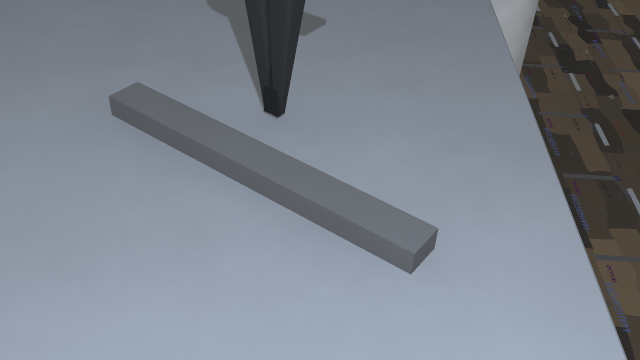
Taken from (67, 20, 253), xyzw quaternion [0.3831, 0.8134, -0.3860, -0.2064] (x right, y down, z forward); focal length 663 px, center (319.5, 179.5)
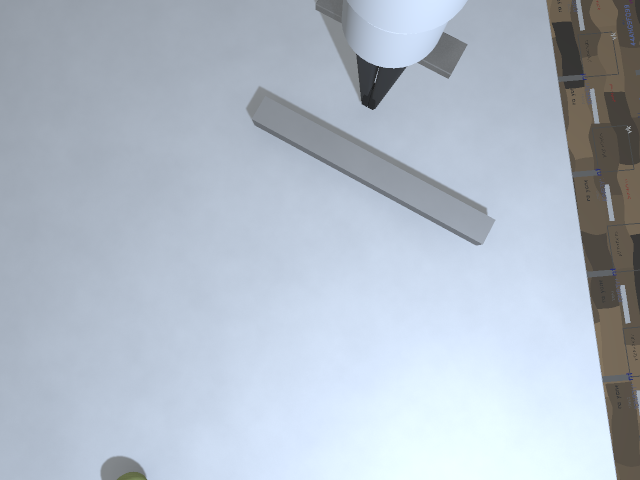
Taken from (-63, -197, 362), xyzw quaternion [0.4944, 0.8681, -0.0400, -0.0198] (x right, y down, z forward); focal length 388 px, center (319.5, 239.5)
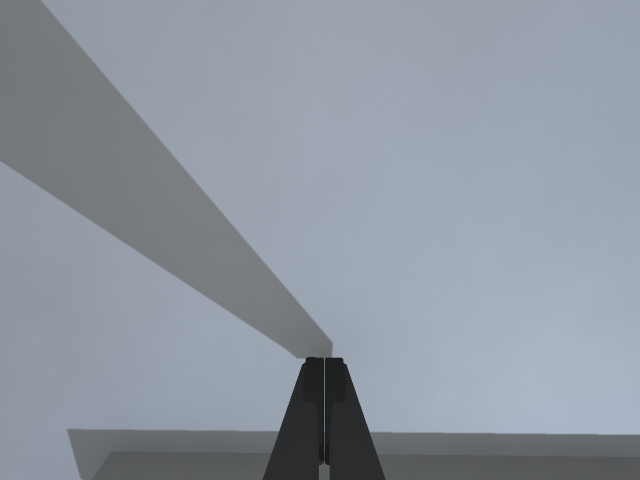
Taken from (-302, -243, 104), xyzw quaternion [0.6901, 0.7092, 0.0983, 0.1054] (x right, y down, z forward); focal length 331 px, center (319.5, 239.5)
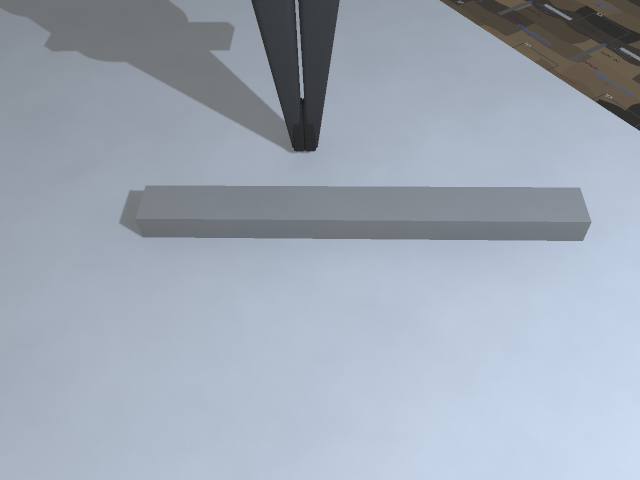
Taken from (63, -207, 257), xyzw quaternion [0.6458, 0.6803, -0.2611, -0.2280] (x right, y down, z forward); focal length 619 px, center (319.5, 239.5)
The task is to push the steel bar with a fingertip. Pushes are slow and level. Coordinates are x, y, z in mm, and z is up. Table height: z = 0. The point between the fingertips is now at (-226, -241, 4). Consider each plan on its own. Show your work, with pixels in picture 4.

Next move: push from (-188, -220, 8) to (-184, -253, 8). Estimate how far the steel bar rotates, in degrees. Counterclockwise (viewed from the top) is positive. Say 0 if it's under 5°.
Center of mass: (359, 212)
Path: (336, 187) to (278, 191)
Looking along the push, its line passes 21 mm right of the center of mass.
The fingertip meets that side 84° from head-on, so it slides along it, and the force ends up near the center of mass.
Answer: 0

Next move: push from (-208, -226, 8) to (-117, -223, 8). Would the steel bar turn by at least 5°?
Center of mass: (359, 212)
Path: (328, 162) to (323, 288)
Looking along the push, its line passes 18 mm right of the center of mass.
Pushing on the right turns it counterclockwise.
Answer: Yes.

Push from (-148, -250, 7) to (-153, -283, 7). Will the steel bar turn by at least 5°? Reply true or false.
Center of mass: (359, 212)
Path: (276, 240) to (217, 231)
Looking along the push, its line passes 27 mm left of the center of mass.
The fingertip meets that side 80° from head-on, so it slides along it, and the force ends up near the center of mass.
Answer: false

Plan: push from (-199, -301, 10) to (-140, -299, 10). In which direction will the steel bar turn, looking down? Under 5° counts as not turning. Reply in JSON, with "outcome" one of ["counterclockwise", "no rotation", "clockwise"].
Center of mass: (359, 212)
Path: (199, 169) to (182, 245)
Looking along the push, its line passes 93 mm right of the center of mass.
Pushing on the right turns it counterclockwise.
Answer: {"outcome": "counterclockwise"}

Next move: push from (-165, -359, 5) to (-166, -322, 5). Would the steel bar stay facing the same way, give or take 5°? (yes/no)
Center of mass: (359, 212)
Path: (88, 214) to (152, 215)
The line of the push goes through the center of mass.
That leaves almost no lever to turn it.
Answer: yes
